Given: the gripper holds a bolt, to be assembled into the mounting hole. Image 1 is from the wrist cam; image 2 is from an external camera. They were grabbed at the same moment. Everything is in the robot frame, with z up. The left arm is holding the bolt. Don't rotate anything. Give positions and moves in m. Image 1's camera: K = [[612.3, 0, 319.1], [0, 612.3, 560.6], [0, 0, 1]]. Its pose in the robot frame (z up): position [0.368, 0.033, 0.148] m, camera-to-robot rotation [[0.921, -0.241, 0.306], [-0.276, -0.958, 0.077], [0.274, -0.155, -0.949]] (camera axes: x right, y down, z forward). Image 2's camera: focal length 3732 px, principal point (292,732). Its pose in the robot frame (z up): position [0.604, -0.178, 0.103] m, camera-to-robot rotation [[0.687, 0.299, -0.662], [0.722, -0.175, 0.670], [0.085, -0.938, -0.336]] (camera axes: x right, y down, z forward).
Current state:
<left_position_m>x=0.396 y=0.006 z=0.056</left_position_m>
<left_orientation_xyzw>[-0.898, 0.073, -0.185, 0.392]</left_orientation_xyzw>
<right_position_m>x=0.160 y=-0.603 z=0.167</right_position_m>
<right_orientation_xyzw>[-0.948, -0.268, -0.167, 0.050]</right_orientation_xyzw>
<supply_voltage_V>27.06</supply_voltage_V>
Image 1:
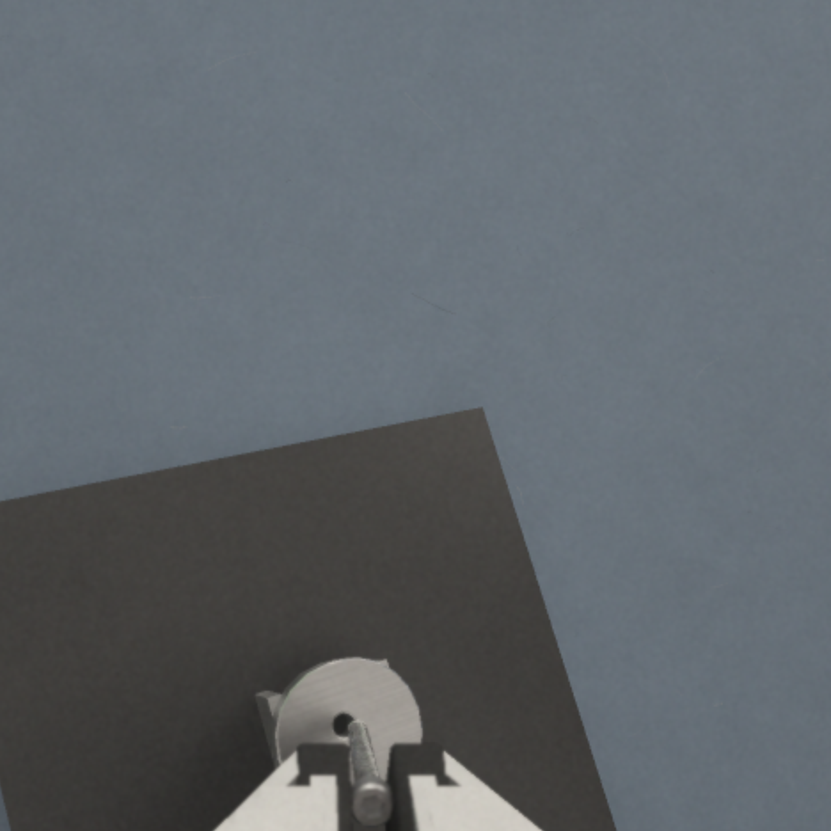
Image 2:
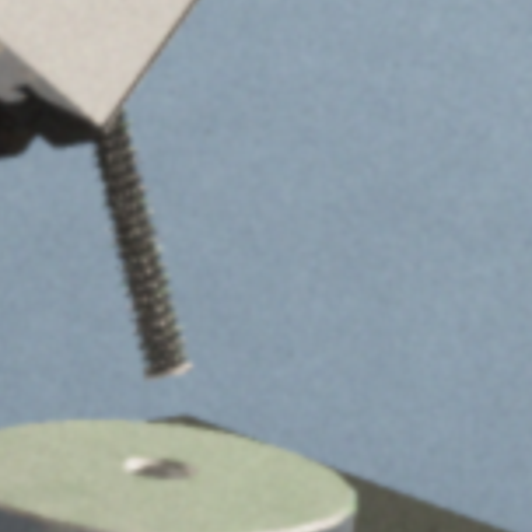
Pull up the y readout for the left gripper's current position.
0.006

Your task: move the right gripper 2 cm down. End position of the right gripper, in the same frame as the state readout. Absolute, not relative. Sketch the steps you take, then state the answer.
Now at x=0.160 y=-0.603 z=0.167
Move by x=0.000 y=0.000 z=-0.020
x: 0.160 + 0.000 = 0.160
y: -0.603 + 0.000 = -0.603
z: 0.167 - 0.020 = 0.147
So: x=0.160 y=-0.603 z=0.147

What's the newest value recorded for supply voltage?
27.06 V
